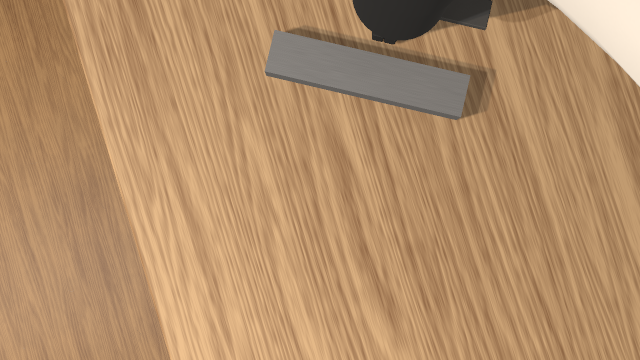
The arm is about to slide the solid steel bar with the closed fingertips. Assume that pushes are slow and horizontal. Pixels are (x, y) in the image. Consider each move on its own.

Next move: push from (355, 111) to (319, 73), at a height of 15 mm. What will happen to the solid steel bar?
It slides, and turns clockwise by about 10° (seen from above).

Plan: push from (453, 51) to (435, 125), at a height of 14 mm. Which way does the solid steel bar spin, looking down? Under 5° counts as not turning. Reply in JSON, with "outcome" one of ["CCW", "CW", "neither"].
{"outcome": "CW"}

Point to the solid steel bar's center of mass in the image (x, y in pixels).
(366, 75)

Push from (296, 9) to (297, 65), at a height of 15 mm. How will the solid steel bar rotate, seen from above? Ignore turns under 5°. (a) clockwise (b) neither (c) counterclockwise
c

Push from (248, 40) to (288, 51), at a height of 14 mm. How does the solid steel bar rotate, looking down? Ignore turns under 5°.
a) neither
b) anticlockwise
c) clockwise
a

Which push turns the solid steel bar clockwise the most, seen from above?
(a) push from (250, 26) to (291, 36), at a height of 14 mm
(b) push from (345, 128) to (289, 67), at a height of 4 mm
(b)

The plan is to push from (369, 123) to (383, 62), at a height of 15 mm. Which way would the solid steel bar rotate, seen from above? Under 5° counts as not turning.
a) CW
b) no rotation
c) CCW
c

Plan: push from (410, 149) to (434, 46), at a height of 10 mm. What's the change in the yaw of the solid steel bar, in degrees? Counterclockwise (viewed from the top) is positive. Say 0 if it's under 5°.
38

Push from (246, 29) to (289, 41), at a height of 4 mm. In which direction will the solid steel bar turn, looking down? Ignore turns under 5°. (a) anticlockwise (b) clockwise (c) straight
c
